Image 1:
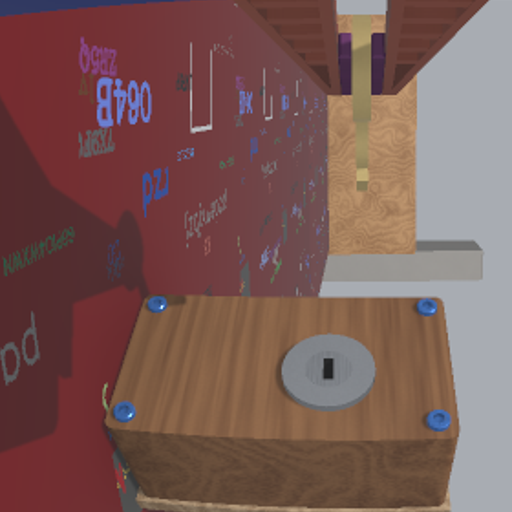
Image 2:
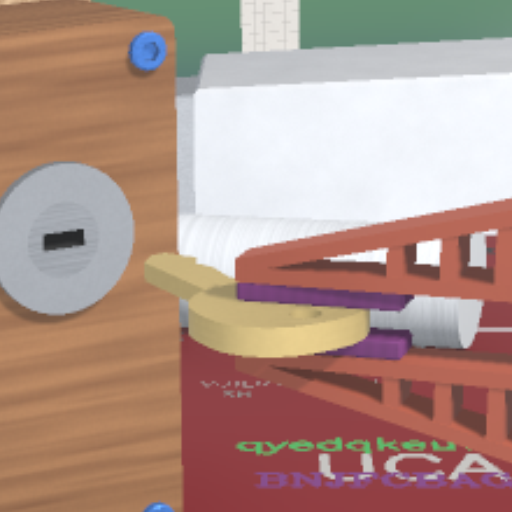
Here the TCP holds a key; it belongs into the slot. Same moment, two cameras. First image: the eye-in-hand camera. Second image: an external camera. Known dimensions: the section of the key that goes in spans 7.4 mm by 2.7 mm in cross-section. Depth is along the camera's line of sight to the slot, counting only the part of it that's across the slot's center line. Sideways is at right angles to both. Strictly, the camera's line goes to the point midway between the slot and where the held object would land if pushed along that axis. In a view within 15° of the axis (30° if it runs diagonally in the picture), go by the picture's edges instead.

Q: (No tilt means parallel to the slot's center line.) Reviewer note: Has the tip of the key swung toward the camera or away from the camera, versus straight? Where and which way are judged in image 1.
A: The tip has swung 4° away from the camera.
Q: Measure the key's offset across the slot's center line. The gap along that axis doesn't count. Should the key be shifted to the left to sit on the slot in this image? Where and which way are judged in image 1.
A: Yes
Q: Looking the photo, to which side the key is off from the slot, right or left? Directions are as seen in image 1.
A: Right
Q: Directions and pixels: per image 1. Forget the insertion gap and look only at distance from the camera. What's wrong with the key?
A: Too far from the camera.
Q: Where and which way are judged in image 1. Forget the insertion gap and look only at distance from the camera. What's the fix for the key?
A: Move it toward the camera.
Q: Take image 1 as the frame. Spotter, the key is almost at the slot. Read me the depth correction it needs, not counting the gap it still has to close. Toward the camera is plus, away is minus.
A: +7.2 mm
